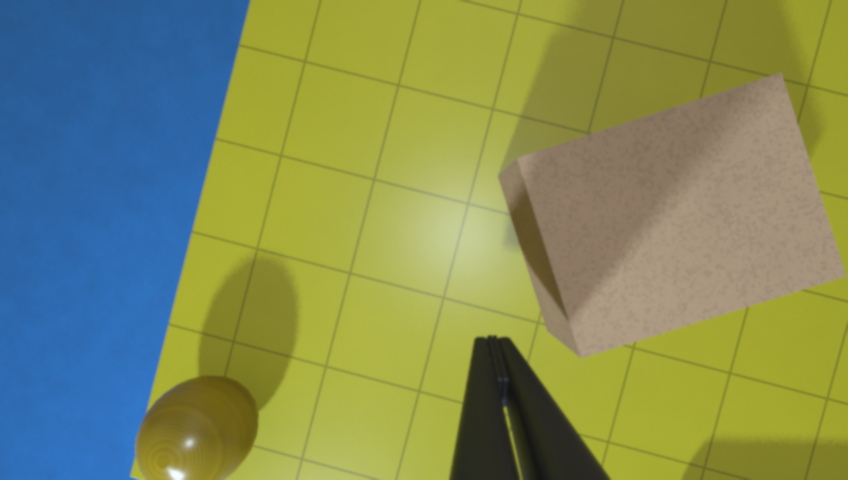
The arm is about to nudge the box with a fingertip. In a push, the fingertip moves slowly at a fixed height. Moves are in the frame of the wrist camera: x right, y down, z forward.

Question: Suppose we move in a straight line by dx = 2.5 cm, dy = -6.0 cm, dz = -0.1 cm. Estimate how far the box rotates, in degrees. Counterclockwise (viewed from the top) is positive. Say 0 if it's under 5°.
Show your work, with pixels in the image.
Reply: The push goes from [491, 347] to [557, 188].
In the image, it goes mostly up.
The center of mass is at [648, 219]. Projected to the push's height, it's at [664, 217].
The push's line passes left of the center of mass.
Pushing up, left of the center of mass, turns it clockwise.
Answer: -22

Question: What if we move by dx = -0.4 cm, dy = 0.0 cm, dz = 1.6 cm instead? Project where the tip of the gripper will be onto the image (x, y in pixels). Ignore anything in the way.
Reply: [475, 336]

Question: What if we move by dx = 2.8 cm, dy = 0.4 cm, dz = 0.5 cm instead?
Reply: [560, 354]

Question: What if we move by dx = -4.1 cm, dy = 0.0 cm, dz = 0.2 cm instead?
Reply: [383, 346]

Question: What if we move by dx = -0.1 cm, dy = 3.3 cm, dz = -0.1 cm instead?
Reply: [489, 435]
